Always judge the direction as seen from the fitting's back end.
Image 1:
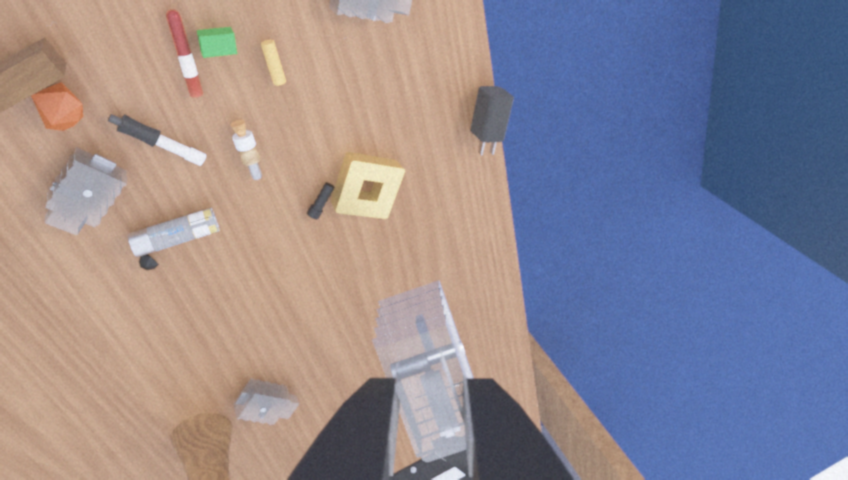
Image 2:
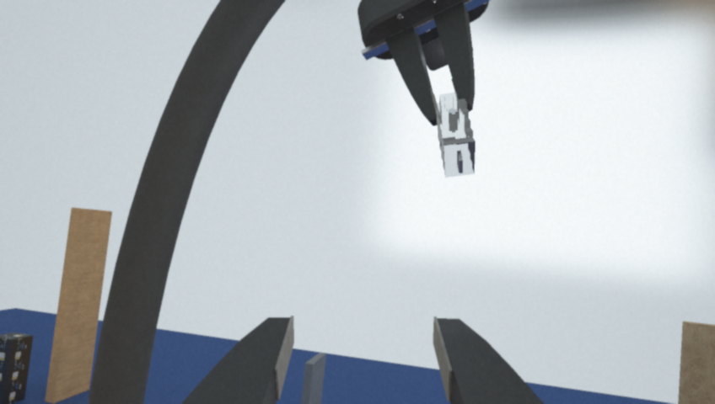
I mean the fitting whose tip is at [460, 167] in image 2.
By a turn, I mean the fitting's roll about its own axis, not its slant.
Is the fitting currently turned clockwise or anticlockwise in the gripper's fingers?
anticlockwise
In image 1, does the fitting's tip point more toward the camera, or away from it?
away
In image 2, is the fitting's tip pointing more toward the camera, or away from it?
toward
